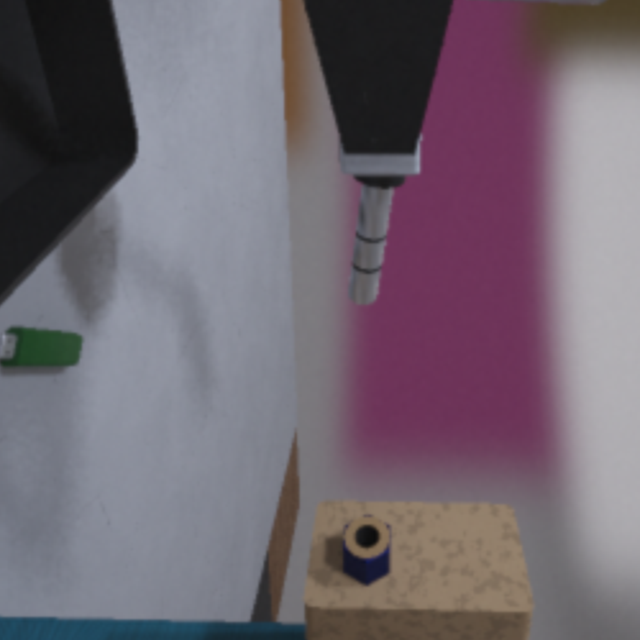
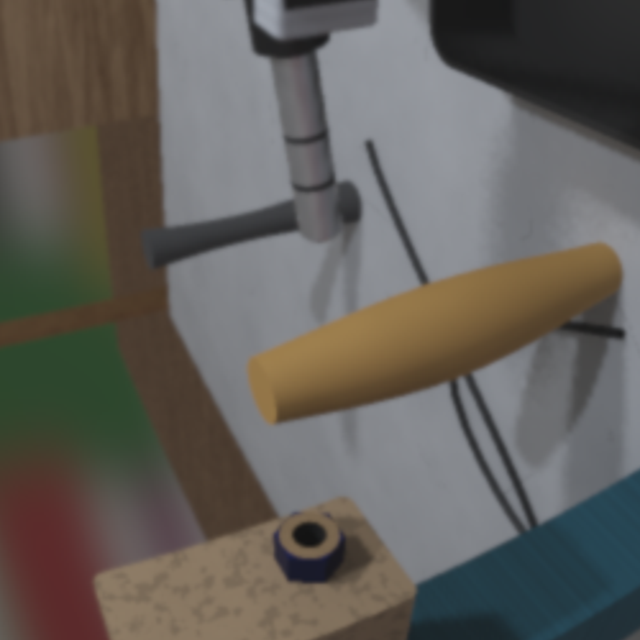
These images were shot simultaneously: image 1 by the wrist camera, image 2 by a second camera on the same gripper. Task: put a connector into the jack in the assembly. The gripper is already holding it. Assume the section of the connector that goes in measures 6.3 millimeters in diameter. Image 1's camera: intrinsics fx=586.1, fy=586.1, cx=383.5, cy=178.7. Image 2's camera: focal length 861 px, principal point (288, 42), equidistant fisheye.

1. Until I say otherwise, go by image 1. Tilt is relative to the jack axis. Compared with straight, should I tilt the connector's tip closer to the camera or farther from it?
Closer to the camera.
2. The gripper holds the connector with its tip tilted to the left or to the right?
The tip is tilted to the left.
